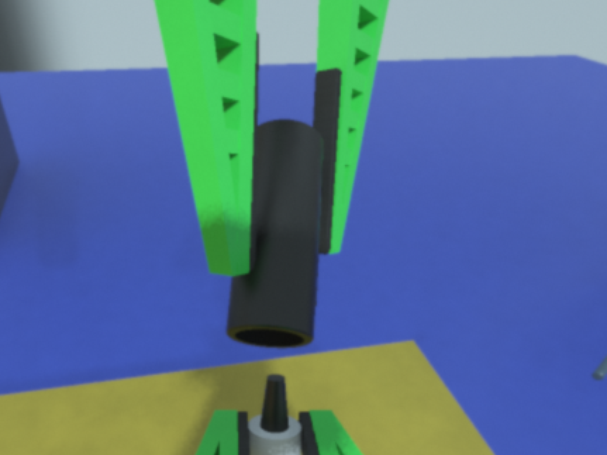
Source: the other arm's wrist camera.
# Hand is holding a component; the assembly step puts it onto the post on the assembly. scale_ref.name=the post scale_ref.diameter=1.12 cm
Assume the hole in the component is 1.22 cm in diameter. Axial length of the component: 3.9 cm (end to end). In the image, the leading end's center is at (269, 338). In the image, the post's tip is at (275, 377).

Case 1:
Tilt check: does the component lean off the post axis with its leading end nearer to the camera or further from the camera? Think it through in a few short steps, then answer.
If it were straight, the component would be seen about 72° from end-on
It's seen about 104° from end-on
Its rear end leans 104 - 72 = 32° further from the camera, so its leading end points nearer to the camera
=> Nearer
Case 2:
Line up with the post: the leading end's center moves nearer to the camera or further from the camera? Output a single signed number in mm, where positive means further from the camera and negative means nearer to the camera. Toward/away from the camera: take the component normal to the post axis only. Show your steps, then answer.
Leading end at (269, 338), post at (275, 377)
Gap along the axis ≈ 8.3 mm
Pushed straight on, it lands at (268, 382)
Its miss has a component of 5.2 px nearer to the camera
Scale that way ≈ 2.19 px/mm
Offset = 5.2 / 2.19 = 2.4 mm
=> 2.4
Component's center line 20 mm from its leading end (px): (277, 234)
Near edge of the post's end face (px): (275, 381)
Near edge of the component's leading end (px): (270, 326)
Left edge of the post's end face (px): (266, 377)
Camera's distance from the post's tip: 8.4 cm
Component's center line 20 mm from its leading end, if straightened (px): (272, 220)
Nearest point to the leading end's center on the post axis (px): (277, 334)
